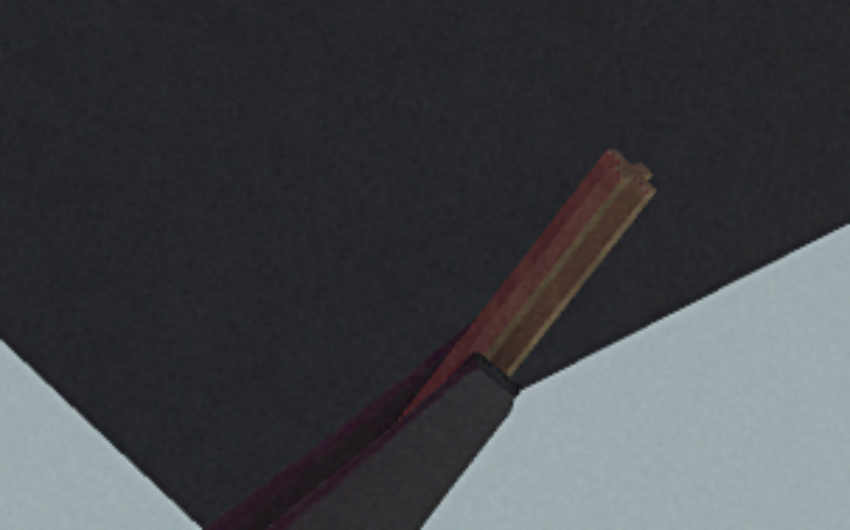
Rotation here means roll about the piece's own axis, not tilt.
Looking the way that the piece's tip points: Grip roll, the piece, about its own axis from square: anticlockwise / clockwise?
anticlockwise
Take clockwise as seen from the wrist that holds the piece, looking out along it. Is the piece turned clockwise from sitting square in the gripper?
no
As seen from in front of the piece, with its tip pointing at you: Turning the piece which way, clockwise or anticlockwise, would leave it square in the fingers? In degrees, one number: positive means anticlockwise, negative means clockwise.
31
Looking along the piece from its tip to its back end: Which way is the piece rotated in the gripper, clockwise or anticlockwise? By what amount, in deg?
clockwise, 31 degrees
